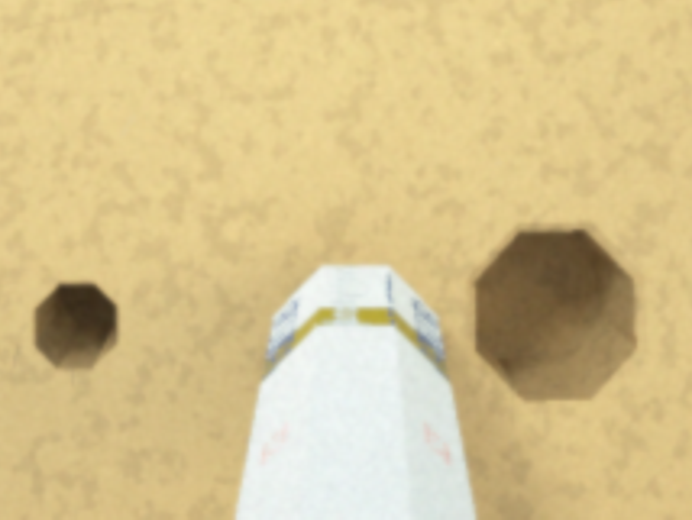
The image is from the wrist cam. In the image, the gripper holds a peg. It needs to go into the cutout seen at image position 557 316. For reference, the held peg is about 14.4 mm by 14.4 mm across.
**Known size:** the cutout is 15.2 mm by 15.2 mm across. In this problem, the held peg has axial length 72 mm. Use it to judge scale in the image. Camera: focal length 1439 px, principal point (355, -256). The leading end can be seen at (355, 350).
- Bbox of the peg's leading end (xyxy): [273, 266, 437, 435]
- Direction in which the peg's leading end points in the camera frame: [0.00, 0.10, 1.00]
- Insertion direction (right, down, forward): [-0.06, 0.18, 0.98]
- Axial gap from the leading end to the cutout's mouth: 6 mm
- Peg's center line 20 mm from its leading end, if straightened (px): (371, 412)
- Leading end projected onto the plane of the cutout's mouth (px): (351, 336)
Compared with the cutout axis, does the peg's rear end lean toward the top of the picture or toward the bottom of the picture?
Down
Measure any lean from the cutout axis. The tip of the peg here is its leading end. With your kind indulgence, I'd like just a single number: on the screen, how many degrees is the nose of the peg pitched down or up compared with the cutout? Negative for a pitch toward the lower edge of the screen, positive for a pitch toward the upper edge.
+5°
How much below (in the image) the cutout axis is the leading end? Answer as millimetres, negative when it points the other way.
1
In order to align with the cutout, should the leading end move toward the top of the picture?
Yes
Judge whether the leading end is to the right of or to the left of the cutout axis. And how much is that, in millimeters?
19 mm left
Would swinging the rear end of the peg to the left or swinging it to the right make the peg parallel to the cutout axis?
Right
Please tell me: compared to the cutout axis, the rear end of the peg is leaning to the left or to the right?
Left
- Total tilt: 6 deg
